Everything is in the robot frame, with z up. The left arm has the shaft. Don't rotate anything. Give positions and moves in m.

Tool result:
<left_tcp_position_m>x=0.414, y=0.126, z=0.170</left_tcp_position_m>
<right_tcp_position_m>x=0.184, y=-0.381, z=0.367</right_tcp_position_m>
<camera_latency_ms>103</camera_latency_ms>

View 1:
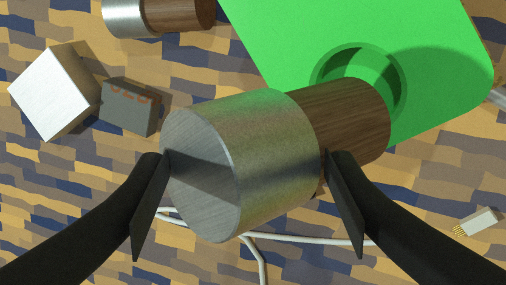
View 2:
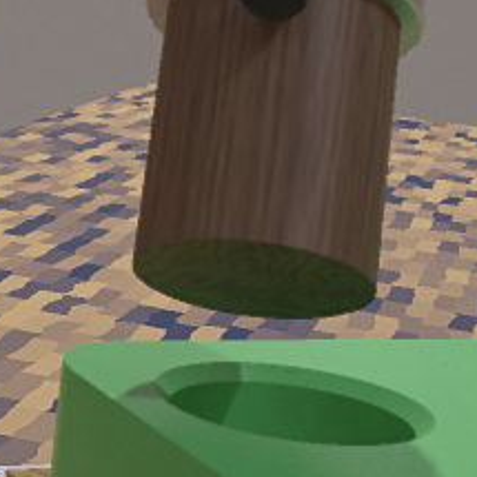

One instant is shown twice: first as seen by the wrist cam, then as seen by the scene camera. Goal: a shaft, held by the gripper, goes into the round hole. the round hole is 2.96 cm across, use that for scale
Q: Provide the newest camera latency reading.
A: 103 ms
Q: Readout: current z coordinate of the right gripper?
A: 0.367
